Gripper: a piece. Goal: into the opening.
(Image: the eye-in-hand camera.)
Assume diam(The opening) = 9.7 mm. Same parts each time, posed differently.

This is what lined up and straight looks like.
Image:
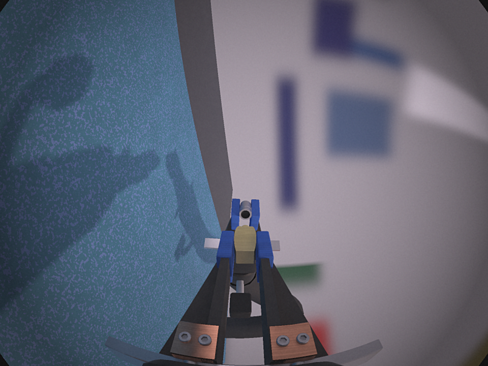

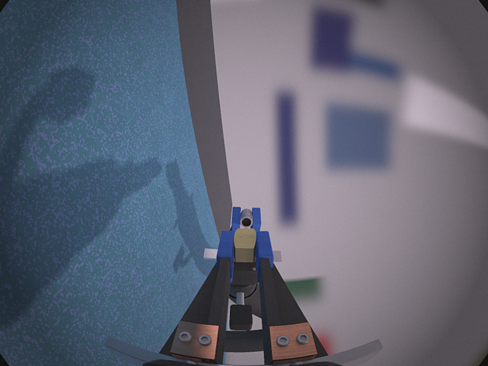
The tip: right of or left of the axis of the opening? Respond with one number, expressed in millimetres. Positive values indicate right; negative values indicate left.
0

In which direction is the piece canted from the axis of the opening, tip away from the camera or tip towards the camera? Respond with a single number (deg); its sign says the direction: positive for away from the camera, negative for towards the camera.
3

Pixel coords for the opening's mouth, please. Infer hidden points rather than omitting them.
[246, 222]

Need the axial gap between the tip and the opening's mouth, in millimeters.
22 mm

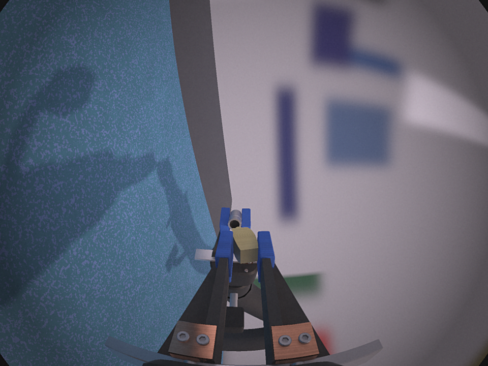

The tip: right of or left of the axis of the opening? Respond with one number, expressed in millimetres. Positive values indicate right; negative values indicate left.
4

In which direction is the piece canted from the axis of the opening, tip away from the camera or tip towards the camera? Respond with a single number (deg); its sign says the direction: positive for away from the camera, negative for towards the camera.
2

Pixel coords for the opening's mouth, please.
[234, 224]

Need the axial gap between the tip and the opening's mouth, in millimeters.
12 mm

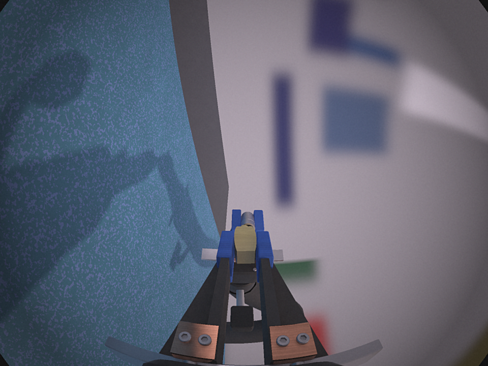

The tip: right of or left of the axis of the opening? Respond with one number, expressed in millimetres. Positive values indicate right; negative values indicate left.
-4

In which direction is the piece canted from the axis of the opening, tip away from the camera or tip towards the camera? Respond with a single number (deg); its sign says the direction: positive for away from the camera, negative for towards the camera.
1

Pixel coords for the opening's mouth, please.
[248, 229]

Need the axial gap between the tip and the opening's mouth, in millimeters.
1 mm

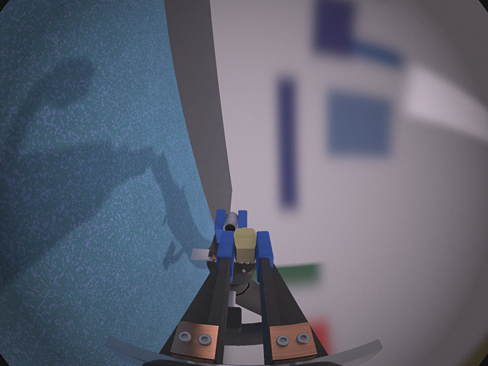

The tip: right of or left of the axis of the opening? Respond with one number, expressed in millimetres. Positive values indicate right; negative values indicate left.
14

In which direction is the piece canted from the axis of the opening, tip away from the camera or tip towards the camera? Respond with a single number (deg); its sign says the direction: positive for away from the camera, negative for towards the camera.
6

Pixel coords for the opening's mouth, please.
[230, 228]

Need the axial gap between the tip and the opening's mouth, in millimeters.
2 mm

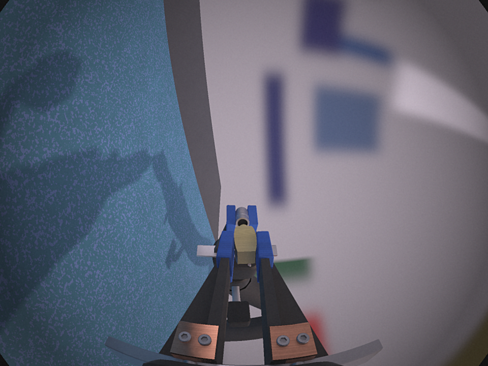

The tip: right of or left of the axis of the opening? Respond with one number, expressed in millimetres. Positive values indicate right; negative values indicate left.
0

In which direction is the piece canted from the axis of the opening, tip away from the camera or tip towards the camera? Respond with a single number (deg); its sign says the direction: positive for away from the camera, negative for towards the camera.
0

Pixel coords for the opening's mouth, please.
[242, 223]

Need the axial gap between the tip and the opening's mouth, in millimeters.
9 mm
